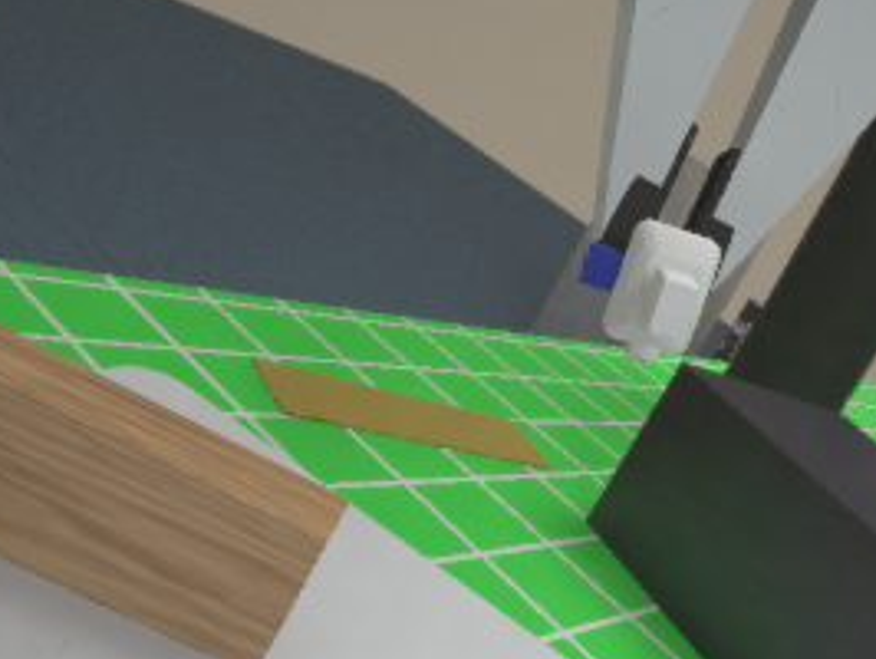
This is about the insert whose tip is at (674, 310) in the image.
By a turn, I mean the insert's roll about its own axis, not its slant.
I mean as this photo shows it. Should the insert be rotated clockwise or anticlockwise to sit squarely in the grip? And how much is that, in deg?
10 degrees clockwise

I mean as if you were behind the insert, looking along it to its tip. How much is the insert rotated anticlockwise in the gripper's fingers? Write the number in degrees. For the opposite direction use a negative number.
-10

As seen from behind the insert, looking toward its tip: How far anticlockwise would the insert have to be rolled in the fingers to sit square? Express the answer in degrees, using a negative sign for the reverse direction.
+10
